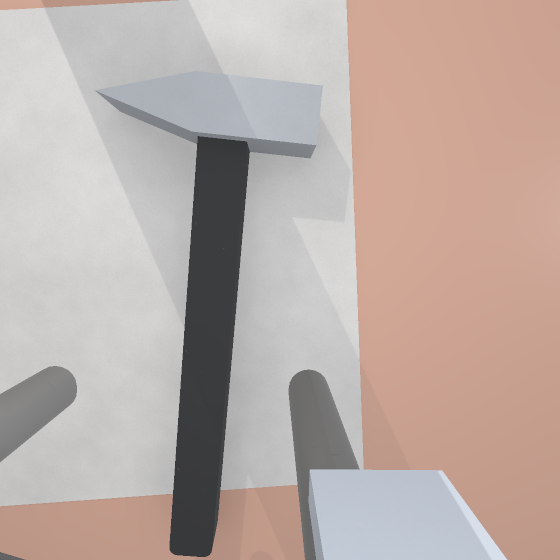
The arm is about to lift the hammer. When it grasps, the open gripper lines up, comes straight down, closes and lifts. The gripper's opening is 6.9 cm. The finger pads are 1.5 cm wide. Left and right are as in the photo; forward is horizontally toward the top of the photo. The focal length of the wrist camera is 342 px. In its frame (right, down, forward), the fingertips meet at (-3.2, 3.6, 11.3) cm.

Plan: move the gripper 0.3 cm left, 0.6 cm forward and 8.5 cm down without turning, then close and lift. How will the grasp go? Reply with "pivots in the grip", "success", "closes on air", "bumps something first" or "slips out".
pivots in the grip

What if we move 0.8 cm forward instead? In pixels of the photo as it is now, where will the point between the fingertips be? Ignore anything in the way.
(183, 365)

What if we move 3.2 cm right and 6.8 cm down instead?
(278, 332)
